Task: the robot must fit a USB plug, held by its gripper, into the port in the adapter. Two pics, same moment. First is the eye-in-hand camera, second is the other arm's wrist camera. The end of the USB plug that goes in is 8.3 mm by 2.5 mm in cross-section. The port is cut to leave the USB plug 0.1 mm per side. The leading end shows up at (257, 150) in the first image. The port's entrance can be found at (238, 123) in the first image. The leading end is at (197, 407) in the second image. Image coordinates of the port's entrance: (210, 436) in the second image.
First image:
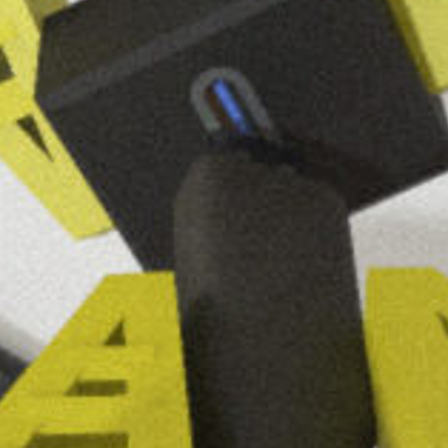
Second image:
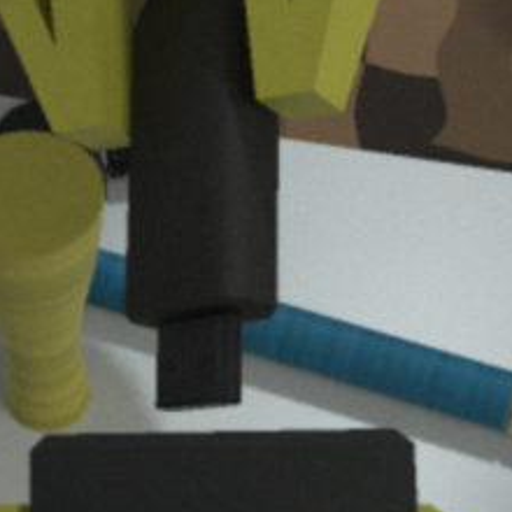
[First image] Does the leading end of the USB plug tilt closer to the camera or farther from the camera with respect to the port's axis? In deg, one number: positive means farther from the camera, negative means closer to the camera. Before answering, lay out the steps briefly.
If it were straight, the USB plug would be seen about 30° from end-on
It's seen about 35° from end-on
Its tail end leans 35 - 30 = 5° farther from the camera, so its leading end points closer to the camera
Final answer: -5
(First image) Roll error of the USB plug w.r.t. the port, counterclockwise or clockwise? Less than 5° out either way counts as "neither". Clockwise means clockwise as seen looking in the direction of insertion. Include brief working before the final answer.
Across its leading end, its midline runs from (208, 133) to (305, 166)
Matched to the port, that would run from (233, 111) to (280, 188)
So it's rolled about 40° counterclockwise
Final answer: Counterclockwise
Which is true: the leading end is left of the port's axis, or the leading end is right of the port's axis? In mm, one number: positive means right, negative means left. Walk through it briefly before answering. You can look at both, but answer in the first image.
Leading end at (257, 150), port at (238, 123)
Gap along the axis ≈ 2.3 mm
Pushed straight in, it lands at (255, 135)
Its miss has a component of 16.0 px right
Scale that way ≈ 12.76 px/mm
Offset = 16.0 / 12.76 = 1.3 mm
Final answer: 1.3
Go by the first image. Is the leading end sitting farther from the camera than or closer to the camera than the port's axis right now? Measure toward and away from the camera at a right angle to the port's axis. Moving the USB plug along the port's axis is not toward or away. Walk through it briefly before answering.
The first image: leading end at (257, 150), port at (238, 123)
The second image: leading end at (197, 407), port at (210, 436)
Let g be the gap along the axis, d the offset away from the first image's camera, and s the offset to the right in the first image
s ≈ 1.3 mm
In the first image it looks 2.3 mm out along the axis: 0.48 g + 0.88 d - 0.01 s = 2.3
In the second image it looks 2.2 mm out along the axis: 1.0 g - 0.04 d - 0.01 s = 2.2
Solving: g = 2.3 mm, d = 1.4 mm
Final answer: Farther
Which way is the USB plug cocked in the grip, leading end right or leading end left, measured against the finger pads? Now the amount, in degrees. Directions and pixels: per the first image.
Right, 2°
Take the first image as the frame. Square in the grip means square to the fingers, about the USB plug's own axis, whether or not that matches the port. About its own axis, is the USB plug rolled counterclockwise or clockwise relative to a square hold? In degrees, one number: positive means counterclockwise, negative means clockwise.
-22
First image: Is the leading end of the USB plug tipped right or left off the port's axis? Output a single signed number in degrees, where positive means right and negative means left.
2
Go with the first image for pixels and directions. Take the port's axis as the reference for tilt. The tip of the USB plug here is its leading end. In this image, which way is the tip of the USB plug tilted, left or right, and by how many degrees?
Right, 2 degrees
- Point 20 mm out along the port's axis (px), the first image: (252, 261)
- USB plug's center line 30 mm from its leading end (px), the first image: (275, 415)
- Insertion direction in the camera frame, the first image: [0.01, -0.46, 0.89]
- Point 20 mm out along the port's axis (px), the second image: (202, 179)
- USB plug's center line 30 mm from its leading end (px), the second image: (204, 43)
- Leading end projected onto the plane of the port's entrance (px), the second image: (198, 437)
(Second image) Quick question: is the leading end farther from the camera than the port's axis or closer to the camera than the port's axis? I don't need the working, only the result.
Farther
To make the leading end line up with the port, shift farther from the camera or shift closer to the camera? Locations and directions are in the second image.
Closer
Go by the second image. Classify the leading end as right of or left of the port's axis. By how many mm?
Left, 0.9 mm
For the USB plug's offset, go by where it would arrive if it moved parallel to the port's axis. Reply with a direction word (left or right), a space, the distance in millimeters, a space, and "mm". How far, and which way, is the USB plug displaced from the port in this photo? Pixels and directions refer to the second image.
left 0.9 mm
